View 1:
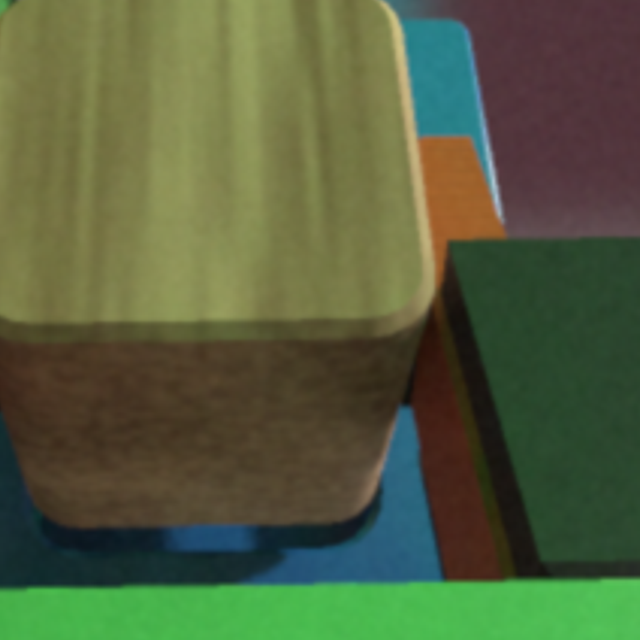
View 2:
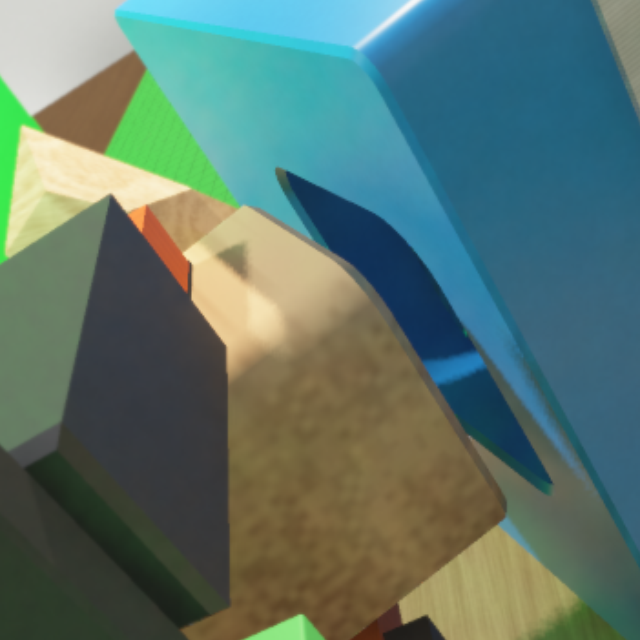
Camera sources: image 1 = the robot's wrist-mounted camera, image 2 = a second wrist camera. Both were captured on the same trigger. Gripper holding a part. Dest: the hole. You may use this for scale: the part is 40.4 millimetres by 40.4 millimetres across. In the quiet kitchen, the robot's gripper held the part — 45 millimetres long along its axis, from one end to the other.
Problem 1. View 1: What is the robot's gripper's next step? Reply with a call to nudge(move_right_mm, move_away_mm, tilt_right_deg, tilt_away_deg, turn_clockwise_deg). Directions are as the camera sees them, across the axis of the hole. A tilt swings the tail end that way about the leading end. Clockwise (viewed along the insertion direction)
nudge(0.0, -0.1, 0, 0, 0)
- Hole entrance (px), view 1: (201, 387)
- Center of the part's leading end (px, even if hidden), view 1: (201, 368)
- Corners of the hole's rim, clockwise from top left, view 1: (46, 252), (351, 248), (379, 544), (26, 550)
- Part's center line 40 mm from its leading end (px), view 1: (197, 171)
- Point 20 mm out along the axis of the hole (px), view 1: (199, 306)
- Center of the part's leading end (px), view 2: (375, 350)
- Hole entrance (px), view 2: (407, 326)
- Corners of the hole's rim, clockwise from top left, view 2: (267, 165), (407, 234), (564, 507), (407, 385)
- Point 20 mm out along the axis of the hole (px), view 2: (281, 425)
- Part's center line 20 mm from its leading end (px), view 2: (249, 449)
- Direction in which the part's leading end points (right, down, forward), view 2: [0.79, -0.62, -0.01]
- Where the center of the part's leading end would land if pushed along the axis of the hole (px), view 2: (407, 326)
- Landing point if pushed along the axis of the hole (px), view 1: (201, 387)
